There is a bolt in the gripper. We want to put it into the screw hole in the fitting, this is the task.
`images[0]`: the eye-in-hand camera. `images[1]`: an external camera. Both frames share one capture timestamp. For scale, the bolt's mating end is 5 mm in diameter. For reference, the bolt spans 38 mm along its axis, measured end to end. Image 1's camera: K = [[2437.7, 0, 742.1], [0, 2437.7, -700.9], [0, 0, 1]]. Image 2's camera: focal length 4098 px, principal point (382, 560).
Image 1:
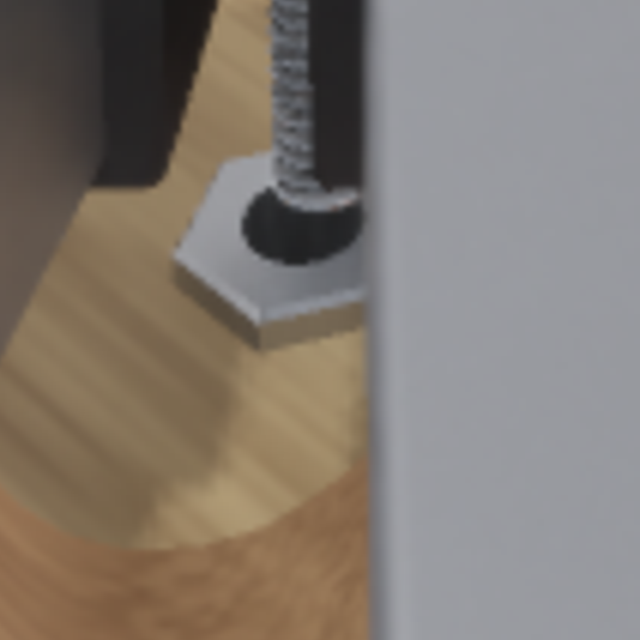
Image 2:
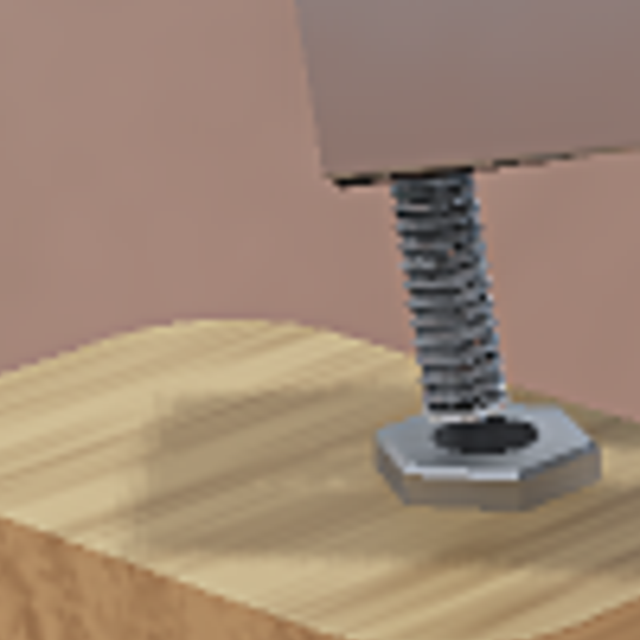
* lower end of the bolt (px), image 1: (320, 183)
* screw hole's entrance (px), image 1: (303, 219)
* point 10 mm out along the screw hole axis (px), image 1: (298, 62)
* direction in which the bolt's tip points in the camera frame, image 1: [-0.04, 0.96, 0.27]
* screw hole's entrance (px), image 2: (486, 435)
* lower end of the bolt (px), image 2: (466, 408)
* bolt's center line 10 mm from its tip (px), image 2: (441, 241)
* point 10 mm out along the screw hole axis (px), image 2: (482, 266)
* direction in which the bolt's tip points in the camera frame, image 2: [0.15, 0.92, 0.37]
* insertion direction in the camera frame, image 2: [0.03, 0.93, 0.38]
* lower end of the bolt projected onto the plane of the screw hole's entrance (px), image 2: (467, 430)
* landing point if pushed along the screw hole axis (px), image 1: (321, 204)

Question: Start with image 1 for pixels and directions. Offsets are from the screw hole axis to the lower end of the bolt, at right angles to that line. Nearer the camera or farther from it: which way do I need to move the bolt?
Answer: Nearer the camera.

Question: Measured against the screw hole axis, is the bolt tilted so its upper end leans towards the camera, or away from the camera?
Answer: away

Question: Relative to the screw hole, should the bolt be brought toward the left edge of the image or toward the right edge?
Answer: It should be brought toward the left edge.

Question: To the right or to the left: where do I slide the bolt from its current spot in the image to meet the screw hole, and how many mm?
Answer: To the left, 1 mm

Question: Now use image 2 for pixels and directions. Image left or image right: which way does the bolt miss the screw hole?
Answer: Image left

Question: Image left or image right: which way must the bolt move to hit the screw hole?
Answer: Image right
